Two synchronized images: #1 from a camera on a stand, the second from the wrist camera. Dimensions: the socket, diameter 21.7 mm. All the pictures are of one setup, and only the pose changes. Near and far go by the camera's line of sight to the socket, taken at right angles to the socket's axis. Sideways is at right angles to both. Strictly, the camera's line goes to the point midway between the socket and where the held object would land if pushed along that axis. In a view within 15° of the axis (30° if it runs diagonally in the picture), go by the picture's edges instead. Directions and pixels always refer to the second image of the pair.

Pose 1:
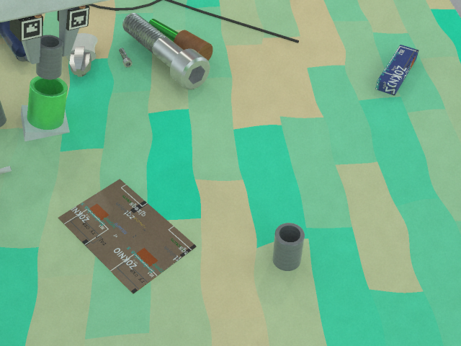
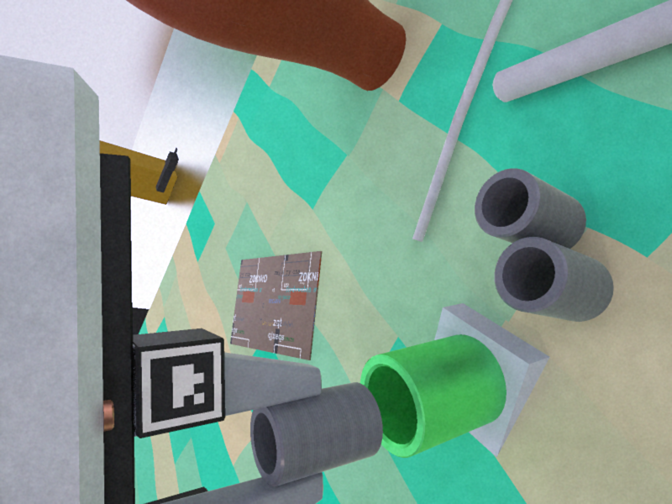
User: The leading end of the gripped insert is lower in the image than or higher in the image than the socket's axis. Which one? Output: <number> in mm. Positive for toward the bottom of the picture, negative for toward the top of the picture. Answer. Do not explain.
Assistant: 1
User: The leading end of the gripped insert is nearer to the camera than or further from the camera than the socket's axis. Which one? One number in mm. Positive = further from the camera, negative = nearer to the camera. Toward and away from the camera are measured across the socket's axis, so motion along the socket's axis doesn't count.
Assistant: -2
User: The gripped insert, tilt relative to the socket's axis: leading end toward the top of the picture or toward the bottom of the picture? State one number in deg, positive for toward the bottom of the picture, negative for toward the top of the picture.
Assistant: 3.7
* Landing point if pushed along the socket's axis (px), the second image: (393, 407)
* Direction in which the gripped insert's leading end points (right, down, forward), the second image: [0.85, -0.01, 0.53]
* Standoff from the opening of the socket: 11 mm

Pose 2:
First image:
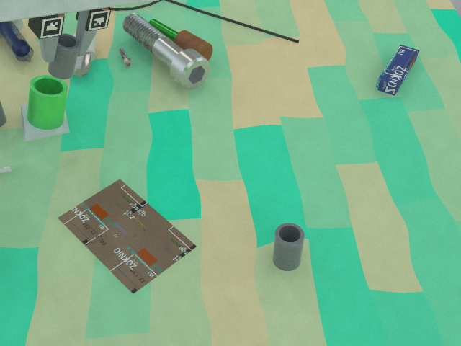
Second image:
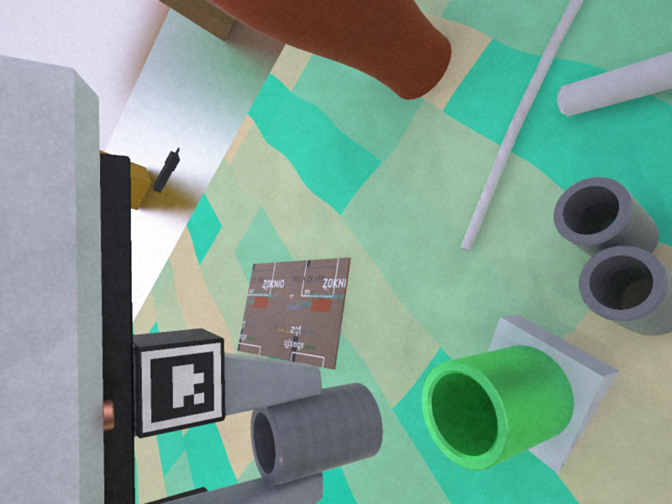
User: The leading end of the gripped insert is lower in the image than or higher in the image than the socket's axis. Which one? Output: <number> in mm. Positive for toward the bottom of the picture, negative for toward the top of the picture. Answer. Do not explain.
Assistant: -6
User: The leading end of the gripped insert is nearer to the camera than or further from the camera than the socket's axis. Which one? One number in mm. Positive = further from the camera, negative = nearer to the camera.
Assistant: 12
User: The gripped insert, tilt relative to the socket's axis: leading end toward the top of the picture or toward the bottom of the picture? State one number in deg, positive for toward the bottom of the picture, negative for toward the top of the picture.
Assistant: 2.6
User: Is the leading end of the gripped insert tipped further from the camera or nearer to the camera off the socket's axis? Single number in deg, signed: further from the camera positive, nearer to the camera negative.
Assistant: -4.9
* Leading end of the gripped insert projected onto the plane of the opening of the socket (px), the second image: (421, 401)
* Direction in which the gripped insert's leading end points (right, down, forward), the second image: [0.86, -0.01, 0.51]
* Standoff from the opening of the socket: 23 mm

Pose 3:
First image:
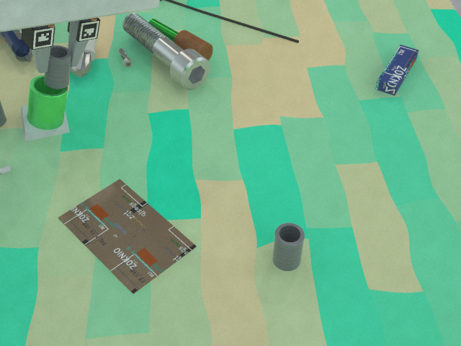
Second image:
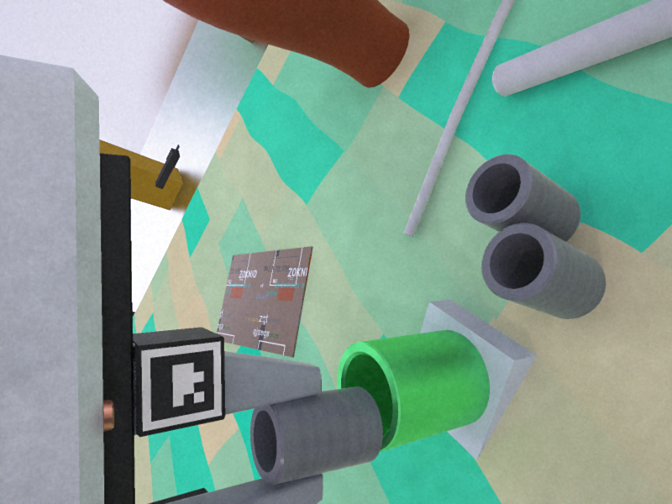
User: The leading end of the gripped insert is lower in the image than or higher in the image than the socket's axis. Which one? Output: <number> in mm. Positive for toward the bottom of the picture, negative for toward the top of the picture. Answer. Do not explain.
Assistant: 7
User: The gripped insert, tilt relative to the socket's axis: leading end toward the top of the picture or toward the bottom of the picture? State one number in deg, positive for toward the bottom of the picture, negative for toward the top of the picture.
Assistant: 3.6
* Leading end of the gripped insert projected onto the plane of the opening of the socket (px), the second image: (366, 422)
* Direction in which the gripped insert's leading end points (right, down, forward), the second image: [0.85, 0.06, 0.53]
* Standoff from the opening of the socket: 2 mm

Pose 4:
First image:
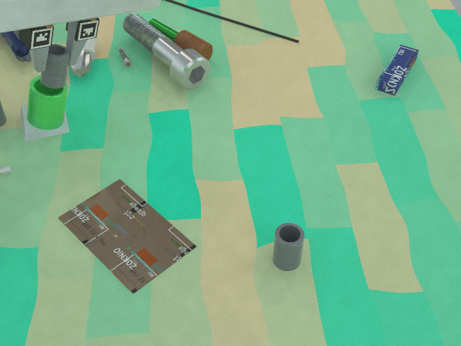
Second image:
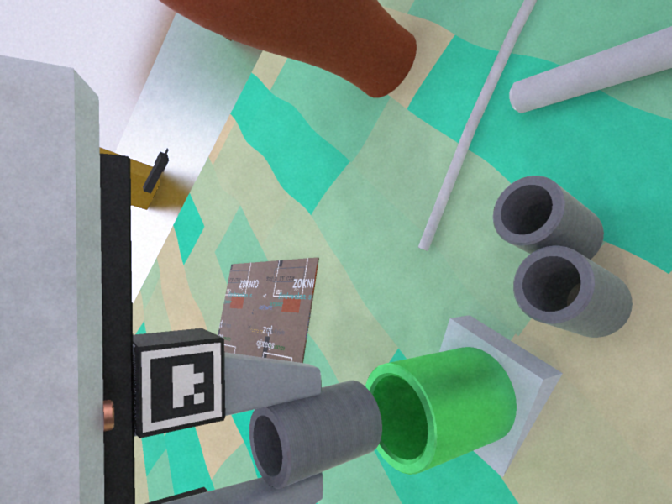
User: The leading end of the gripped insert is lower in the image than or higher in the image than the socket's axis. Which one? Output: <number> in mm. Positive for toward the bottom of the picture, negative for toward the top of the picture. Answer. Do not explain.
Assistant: -3
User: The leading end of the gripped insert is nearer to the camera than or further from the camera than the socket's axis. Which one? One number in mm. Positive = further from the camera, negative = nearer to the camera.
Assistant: 5
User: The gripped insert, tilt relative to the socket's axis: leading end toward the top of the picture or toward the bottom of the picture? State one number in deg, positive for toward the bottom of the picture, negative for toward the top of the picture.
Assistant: -1.7
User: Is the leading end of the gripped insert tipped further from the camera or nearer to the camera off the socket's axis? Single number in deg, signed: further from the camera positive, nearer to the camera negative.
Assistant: 2.4
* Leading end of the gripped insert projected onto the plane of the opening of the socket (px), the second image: (380, 409)
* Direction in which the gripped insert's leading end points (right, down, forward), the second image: [0.79, -0.03, 0.61]
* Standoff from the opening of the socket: 8 mm

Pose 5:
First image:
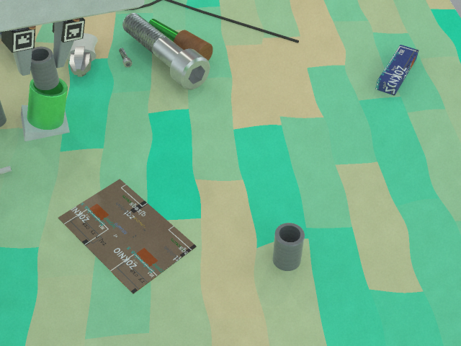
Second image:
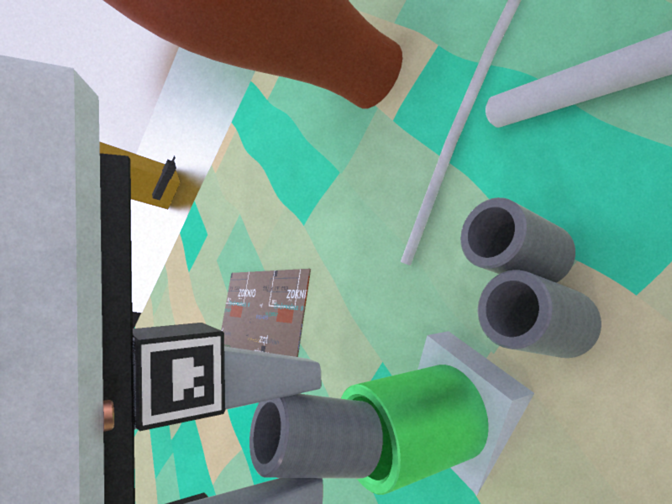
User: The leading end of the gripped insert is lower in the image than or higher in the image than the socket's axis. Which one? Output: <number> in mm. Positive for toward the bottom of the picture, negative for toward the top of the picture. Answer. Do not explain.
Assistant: 0
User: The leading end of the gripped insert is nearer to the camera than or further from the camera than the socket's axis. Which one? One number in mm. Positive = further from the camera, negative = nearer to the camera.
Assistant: -2
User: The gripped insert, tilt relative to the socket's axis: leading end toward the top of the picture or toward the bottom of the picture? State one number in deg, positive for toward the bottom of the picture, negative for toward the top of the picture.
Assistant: 15.4
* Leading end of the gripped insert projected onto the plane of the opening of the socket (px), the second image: (368, 435)
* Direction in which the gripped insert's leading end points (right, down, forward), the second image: [0.82, 0.26, 0.51]
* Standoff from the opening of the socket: 3 mm

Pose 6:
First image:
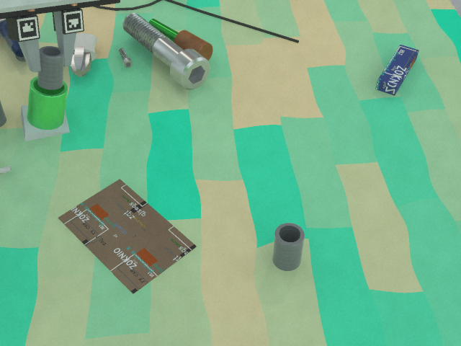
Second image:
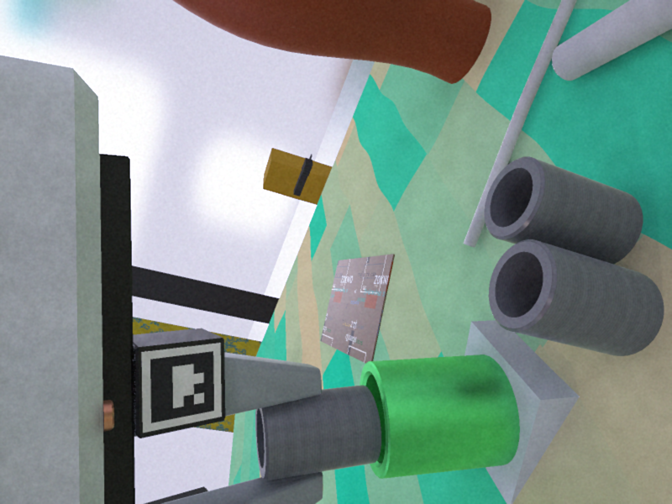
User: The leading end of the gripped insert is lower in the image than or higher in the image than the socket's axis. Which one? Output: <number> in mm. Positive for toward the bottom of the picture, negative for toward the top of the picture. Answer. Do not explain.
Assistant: 1
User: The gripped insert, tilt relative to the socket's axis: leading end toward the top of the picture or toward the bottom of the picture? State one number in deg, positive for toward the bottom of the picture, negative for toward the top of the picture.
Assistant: -2.4
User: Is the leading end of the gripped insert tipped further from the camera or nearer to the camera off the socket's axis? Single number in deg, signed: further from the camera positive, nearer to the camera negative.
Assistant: 6.2
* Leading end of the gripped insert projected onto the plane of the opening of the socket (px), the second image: (372, 422)
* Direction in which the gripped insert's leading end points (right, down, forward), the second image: [0.96, -0.01, 0.29]
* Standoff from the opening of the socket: 1 mm
